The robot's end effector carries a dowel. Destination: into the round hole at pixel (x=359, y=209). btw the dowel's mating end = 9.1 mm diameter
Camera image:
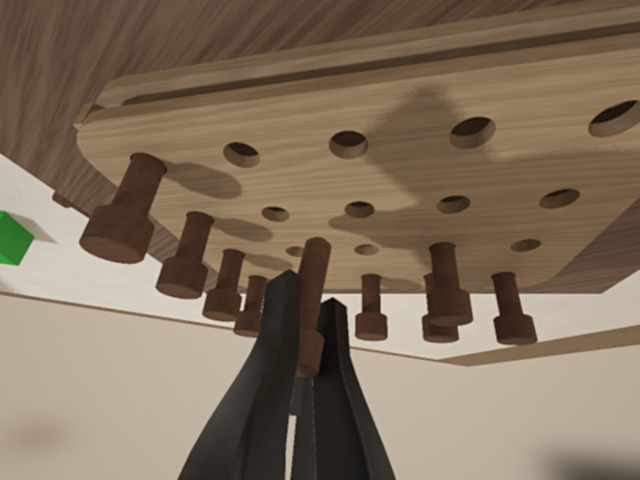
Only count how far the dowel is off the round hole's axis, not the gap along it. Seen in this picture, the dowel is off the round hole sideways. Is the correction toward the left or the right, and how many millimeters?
Toward the right, 13 mm
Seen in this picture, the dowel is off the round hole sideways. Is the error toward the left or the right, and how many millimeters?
Toward the left, 13 mm
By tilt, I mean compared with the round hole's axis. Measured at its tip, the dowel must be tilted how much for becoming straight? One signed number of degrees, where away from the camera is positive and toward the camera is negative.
-6°
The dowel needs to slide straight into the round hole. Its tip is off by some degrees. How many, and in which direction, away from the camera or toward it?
6 degrees, away from the camera.
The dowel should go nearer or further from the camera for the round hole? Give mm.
Nearer, 6 mm.
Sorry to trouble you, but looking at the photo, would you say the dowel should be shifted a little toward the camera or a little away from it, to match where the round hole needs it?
toward
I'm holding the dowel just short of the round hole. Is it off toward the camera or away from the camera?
It's off away from the camera.
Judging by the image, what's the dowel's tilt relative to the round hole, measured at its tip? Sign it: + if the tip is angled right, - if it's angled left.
6°
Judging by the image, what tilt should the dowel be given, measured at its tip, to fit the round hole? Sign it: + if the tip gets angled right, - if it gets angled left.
-6°
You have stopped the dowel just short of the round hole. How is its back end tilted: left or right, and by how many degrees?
Left, 6°
